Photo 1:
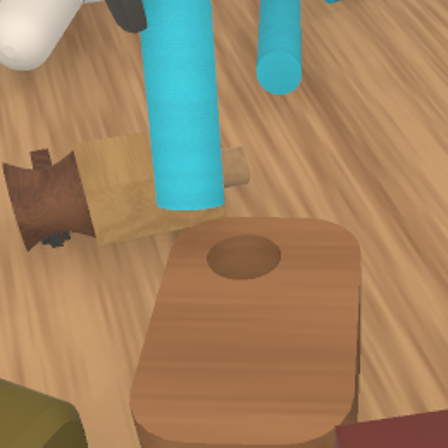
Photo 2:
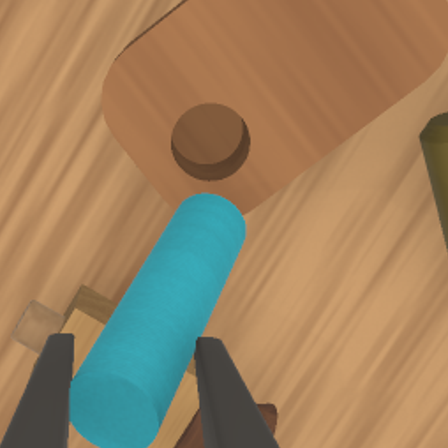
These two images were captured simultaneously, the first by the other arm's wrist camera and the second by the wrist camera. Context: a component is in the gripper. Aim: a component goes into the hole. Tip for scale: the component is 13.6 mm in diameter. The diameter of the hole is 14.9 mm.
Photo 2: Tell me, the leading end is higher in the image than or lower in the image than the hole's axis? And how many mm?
lower, 15 mm
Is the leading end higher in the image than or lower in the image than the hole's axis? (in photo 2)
lower
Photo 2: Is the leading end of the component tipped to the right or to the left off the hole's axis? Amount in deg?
right, 17.1 degrees
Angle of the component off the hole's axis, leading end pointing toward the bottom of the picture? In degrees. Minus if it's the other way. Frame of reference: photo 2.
-14.8
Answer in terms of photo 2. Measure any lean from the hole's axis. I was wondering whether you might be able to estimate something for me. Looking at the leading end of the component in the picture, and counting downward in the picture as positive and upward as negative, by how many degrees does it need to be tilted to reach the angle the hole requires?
+14.8°
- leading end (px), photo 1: (190, 203)
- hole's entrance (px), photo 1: (244, 256)
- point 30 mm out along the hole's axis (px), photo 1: (228, 119)
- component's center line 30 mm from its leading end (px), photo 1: (177, 43)
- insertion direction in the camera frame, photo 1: [-0.01, 0.68, 0.74]
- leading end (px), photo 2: (210, 226)
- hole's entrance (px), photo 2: (210, 142)
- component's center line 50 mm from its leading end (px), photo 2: (117, 401)
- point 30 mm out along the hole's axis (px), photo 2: (219, 174)
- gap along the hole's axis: 6 mm
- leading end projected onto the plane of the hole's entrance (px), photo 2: (208, 218)
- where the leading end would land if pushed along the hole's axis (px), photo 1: (194, 228)
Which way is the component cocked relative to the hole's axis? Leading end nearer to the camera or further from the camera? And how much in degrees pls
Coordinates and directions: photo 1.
nearer, 22.6 degrees
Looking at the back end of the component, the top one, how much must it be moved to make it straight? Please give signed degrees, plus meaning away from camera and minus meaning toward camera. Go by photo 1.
-22.6°
